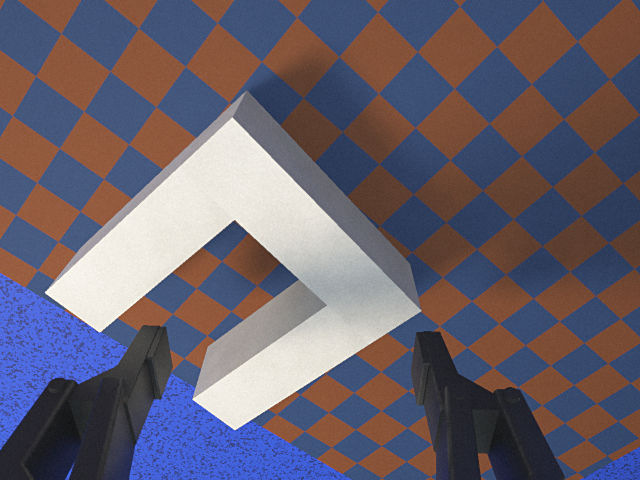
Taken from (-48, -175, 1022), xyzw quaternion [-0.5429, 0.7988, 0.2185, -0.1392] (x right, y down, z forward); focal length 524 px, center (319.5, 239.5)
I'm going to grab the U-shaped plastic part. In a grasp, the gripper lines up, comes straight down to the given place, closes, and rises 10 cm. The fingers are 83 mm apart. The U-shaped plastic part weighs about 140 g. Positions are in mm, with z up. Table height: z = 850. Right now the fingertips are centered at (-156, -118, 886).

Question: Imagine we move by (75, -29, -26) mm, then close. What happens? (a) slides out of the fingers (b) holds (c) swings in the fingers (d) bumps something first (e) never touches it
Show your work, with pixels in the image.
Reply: Open fingertips: (152, 91) and (421, 96)
Their height above the table: 10 mm
Way in: clear.
The fingers overlap it by 20 mm from their tips.
They meet a corner or a slope.
That's too steep for friction to hold.
Answer: a

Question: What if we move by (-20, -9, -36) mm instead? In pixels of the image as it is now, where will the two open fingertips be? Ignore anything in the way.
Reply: (235, 317) and (435, 321)

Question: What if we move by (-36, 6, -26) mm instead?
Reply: (216, 369) and (414, 373)

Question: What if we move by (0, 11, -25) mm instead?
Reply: (161, 311) and (375, 316)

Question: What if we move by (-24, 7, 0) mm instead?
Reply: (186, 399) and (413, 404)

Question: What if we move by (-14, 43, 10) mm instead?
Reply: (76, 425) and (310, 430)
